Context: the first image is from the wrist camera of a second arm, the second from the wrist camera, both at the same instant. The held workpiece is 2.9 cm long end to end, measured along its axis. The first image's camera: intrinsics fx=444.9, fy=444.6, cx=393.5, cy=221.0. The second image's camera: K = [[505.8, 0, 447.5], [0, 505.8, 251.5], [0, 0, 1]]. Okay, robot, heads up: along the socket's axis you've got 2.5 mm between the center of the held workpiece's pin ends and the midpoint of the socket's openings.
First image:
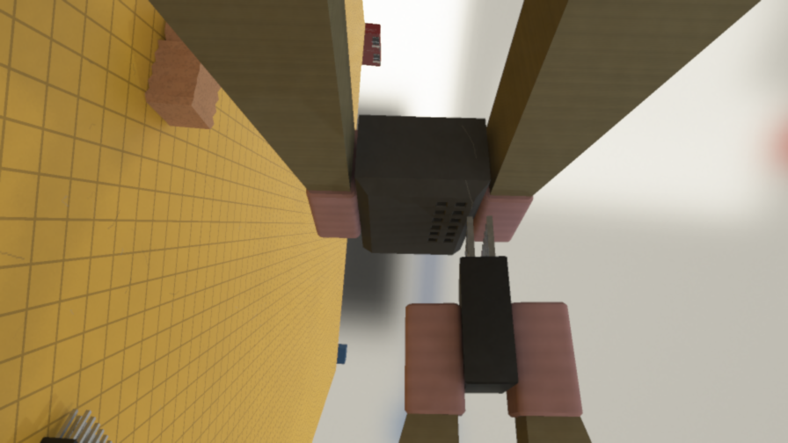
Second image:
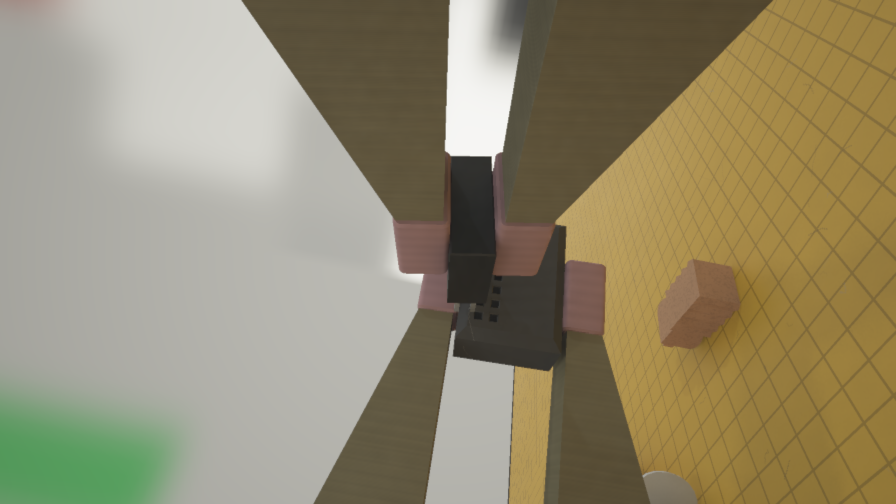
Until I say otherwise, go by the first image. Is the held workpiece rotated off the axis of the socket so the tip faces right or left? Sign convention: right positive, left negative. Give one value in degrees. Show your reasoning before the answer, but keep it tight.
Tip at (477, 235)
20 mm back along its center line: (483, 337)
If it were straight, that would be at (483, 337)
The difference has a component of 0.0 px left
At about 5.59 px/mm, that's 0.0 / 5.59 = 0.0 mm
Its rear end leans asin(0.0 / 20) = 0° that way
Answer: 0
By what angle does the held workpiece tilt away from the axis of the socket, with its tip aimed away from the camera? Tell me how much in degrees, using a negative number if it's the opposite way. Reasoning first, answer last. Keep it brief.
If it were straight, the held workpiece would be seen about 68° from end-on
It's seen about 68° from end-on
Its rear end leans 68 - 68 = 0°
Answer: 0
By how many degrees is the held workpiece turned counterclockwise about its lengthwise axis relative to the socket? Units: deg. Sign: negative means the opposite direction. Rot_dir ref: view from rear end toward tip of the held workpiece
8
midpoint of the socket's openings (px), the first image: (445, 224)
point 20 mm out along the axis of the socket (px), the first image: (448, 323)
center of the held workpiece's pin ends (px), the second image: (463, 274)
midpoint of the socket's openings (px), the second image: (490, 282)
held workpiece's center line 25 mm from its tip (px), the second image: (470, 213)
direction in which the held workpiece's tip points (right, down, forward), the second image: [-0.02, 0.49, 0.87]
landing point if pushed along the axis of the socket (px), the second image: (463, 279)
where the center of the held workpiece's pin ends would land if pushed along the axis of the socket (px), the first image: (476, 224)
